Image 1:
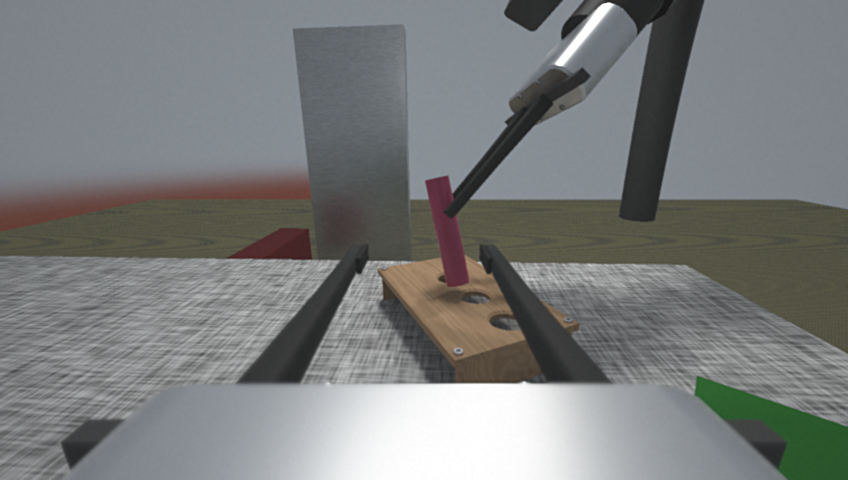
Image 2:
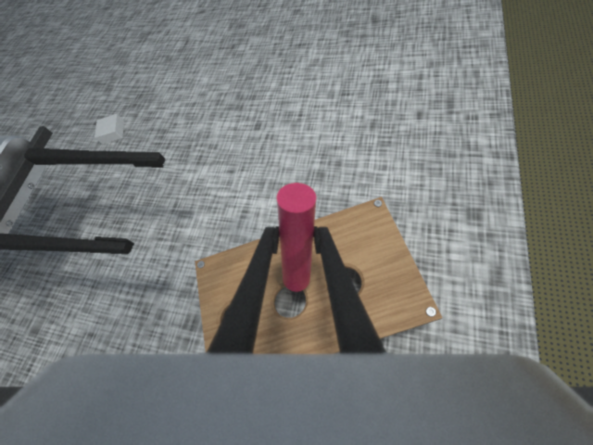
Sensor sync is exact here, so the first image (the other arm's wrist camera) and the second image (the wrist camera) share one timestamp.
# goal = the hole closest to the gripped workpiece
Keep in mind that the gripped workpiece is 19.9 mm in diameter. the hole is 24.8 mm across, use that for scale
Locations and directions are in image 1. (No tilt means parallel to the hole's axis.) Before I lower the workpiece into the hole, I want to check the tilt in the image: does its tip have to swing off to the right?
No

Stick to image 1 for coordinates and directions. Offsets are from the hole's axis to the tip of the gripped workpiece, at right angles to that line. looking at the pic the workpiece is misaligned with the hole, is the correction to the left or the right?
to the right

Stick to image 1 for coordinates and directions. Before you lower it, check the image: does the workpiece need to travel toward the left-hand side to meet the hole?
No

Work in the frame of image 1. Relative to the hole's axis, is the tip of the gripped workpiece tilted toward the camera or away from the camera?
toward

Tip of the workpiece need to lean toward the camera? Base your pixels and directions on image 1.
No

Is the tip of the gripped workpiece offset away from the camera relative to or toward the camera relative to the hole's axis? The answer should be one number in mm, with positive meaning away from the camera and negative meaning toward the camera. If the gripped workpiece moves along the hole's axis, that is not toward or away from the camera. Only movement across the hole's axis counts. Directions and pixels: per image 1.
3.7
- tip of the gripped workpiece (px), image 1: [458, 283]
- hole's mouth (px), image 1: [475, 295]
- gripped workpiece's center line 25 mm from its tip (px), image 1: [452, 254]
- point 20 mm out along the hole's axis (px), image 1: [475, 273]
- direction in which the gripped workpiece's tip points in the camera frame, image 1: [0.21, 0.97, 0.12]
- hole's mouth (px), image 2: [289, 300]
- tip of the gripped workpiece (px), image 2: [296, 278]
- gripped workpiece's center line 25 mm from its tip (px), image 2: [296, 261]
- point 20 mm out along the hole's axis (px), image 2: [282, 293]
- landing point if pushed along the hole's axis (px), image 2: [298, 282]
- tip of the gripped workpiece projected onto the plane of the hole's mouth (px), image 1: [458, 292]

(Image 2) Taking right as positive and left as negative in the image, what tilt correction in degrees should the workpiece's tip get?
11°

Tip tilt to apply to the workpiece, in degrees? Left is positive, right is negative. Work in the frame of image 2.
-11°

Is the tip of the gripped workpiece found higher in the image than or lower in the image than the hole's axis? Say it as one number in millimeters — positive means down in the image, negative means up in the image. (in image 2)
-12.9

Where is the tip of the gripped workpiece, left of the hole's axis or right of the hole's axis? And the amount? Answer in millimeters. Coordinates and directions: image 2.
7.5 mm right
